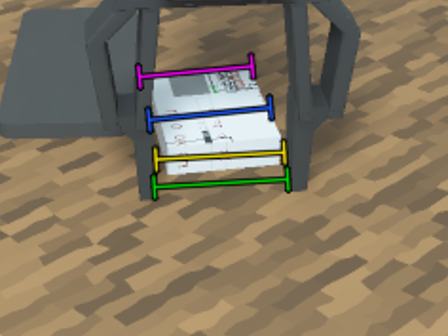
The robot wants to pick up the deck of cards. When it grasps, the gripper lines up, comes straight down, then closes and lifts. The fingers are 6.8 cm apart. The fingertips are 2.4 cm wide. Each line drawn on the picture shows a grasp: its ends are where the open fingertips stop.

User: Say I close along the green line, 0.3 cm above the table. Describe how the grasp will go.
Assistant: The fingers miss it, and close on air.
